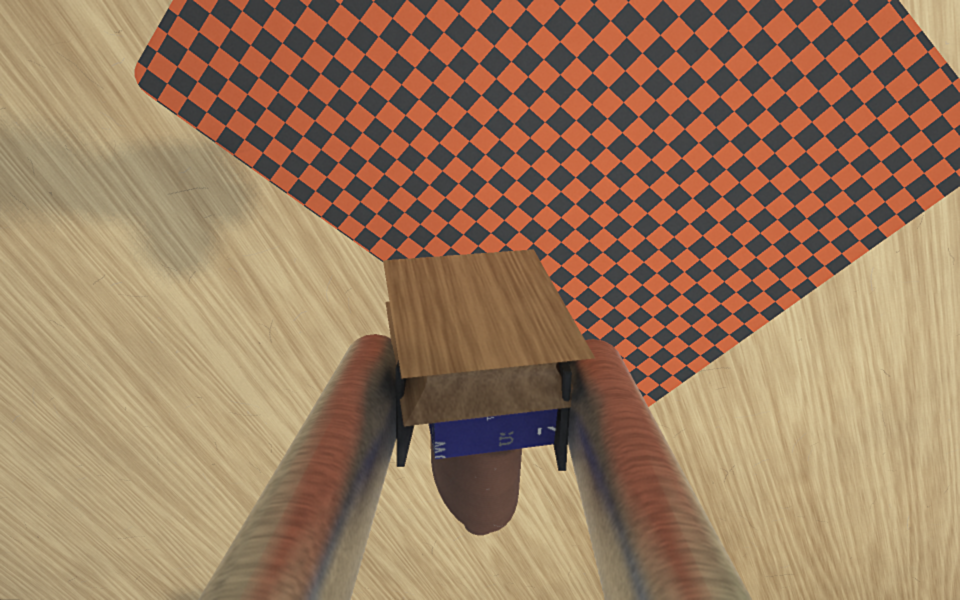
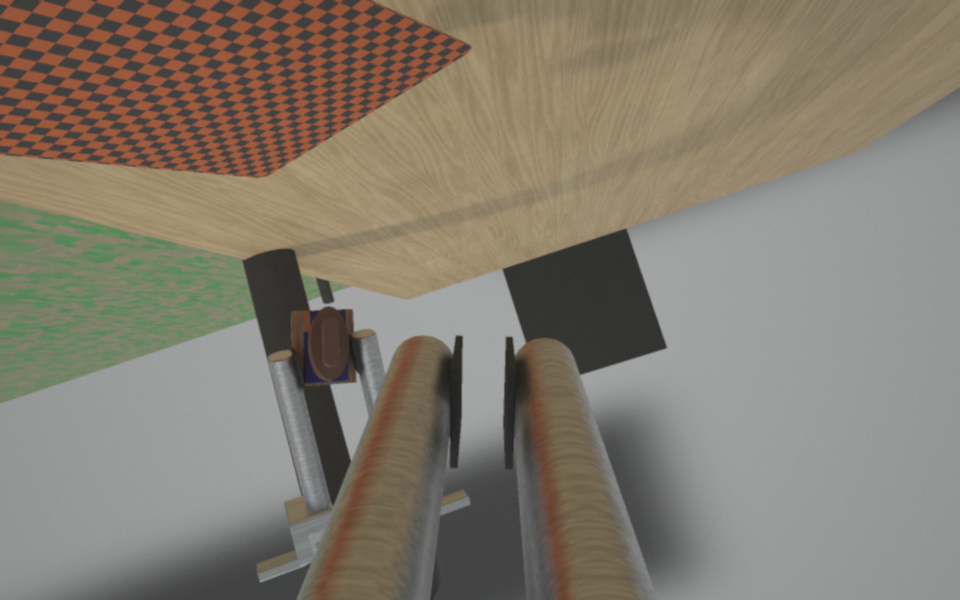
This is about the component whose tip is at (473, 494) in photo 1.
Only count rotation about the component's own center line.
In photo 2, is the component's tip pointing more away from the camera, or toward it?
Toward
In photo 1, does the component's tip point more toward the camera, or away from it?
Away
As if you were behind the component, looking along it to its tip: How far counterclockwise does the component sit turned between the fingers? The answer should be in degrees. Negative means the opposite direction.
12
